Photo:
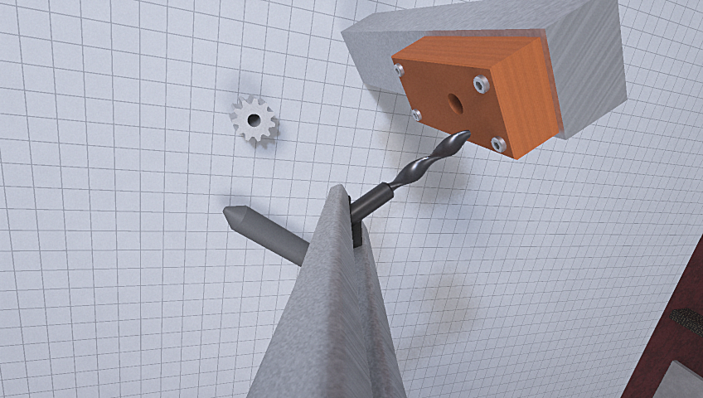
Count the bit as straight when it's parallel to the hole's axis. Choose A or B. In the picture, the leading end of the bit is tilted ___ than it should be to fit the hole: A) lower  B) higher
B
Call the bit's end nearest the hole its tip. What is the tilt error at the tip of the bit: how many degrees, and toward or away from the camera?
2° away from the camera
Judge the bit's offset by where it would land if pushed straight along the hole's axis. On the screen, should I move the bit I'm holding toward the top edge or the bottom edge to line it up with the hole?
top
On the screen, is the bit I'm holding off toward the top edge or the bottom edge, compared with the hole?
bottom
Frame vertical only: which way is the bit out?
Toward the bottom
